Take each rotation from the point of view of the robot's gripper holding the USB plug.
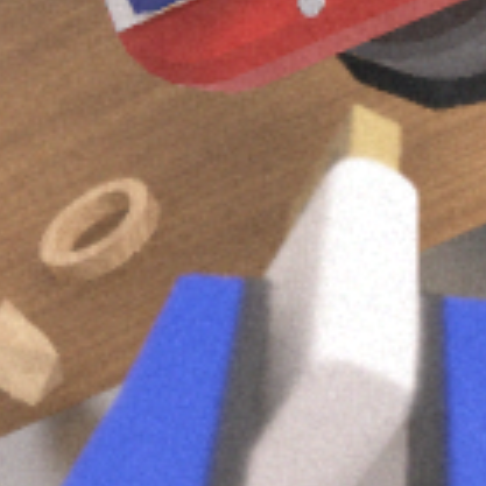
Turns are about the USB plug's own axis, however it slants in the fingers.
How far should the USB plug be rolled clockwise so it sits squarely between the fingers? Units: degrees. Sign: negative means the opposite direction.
-24
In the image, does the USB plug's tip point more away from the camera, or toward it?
away
